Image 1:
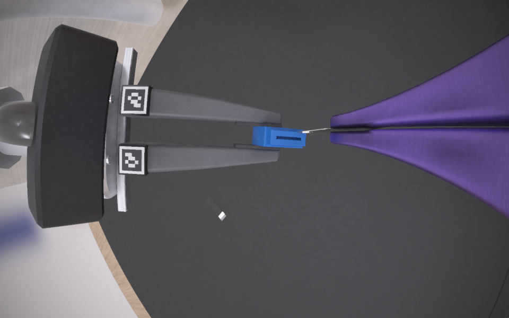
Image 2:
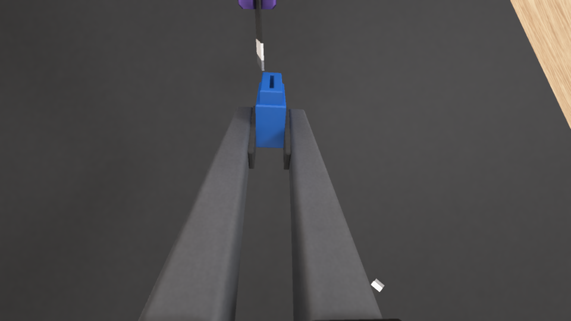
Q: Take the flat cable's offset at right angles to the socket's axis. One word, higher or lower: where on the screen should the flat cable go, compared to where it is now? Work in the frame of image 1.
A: lower
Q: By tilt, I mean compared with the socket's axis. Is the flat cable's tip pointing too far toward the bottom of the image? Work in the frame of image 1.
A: Yes
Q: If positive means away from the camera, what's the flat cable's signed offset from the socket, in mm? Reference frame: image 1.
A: +11.9 mm
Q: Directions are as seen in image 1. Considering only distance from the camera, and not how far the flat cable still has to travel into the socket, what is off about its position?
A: It is too far from the camera
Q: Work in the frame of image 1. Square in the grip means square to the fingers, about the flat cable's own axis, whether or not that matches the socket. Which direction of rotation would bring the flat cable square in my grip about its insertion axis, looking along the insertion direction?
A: Clockwise
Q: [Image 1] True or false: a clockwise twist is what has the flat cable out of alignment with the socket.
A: False
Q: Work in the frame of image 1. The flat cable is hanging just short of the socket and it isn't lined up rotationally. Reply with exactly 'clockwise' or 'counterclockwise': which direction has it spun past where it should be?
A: counterclockwise
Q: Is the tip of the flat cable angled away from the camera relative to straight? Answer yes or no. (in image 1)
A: no
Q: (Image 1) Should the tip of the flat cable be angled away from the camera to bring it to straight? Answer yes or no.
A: yes
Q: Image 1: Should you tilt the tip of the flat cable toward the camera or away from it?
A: away
